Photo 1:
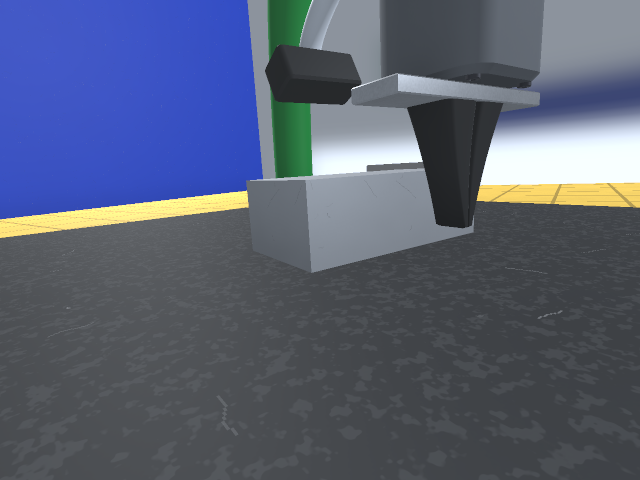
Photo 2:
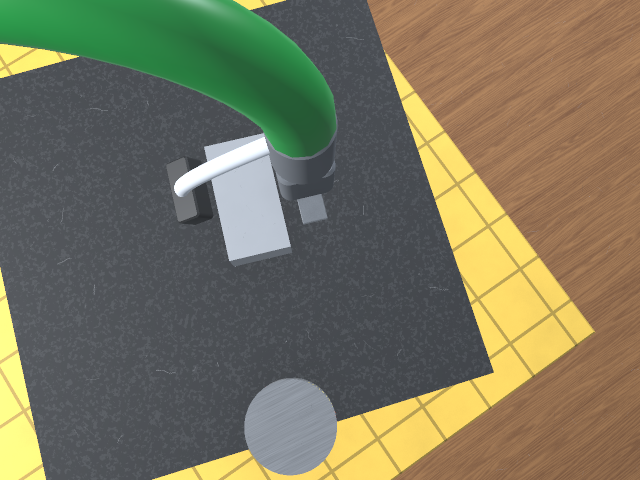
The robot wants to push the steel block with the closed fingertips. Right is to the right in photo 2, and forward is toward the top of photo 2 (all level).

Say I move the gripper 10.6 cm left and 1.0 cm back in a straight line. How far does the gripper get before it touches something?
About 1.9 cm
